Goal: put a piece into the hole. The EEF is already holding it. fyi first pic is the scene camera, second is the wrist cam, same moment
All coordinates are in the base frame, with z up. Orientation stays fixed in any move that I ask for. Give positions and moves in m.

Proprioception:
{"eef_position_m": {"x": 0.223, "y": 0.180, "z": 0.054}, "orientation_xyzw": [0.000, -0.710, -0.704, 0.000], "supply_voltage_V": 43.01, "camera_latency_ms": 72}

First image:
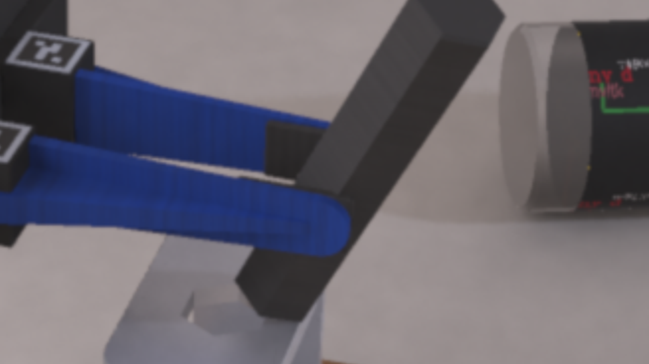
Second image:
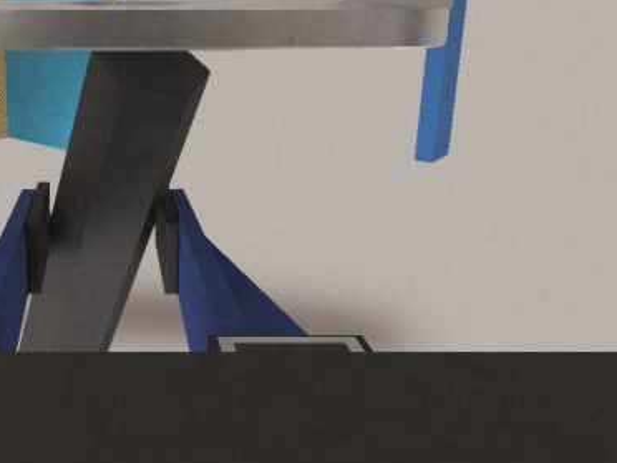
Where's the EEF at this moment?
{"x": 0.223, "y": 0.180, "z": 0.054}
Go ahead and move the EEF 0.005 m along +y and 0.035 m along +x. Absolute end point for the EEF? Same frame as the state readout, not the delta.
{"x": 0.258, "y": 0.185, "z": 0.054}
